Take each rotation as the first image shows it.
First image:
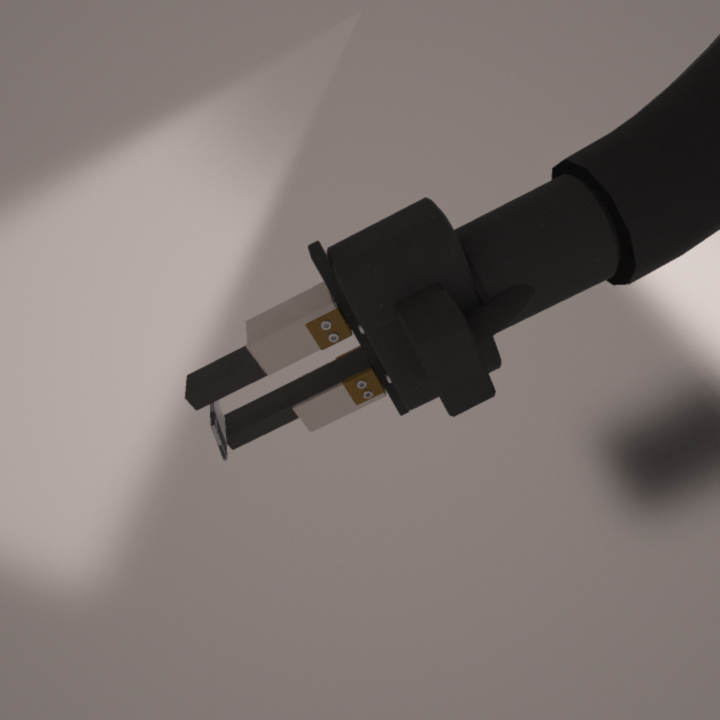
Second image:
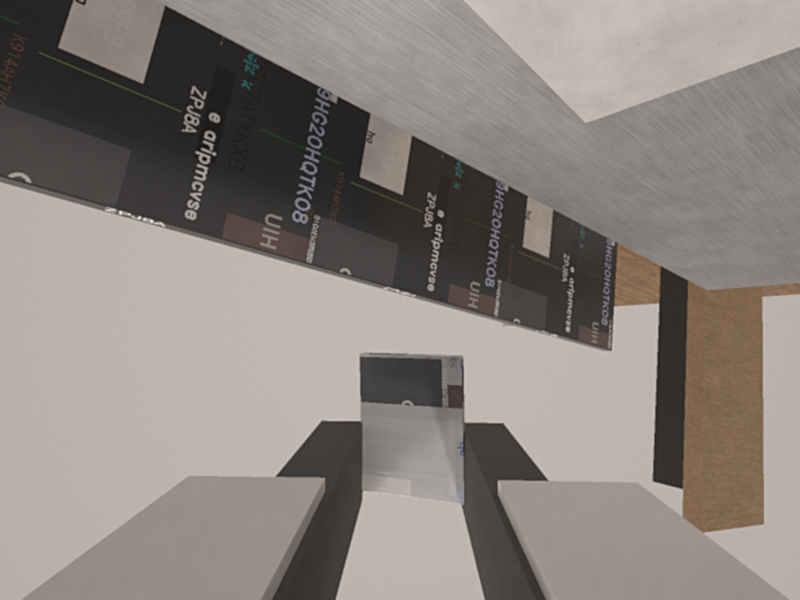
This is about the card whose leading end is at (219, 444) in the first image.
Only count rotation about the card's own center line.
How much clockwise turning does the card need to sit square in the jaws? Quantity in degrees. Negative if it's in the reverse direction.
-18
